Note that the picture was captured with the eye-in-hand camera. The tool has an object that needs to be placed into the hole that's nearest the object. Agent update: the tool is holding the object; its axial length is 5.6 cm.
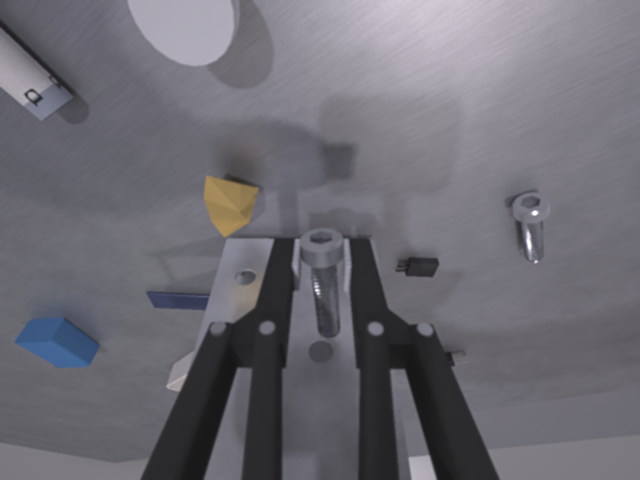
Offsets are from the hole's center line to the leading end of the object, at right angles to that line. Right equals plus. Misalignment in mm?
4 mm

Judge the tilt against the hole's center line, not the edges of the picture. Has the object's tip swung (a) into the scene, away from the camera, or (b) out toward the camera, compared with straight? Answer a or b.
b

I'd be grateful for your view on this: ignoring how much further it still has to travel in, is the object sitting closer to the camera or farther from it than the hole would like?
farther

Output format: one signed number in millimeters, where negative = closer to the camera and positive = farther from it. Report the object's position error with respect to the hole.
6

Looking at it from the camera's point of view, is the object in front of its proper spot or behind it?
behind

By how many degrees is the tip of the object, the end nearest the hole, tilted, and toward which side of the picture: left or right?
5° to the right

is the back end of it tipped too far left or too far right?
left

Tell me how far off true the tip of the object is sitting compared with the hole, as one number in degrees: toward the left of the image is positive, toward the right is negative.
-5°
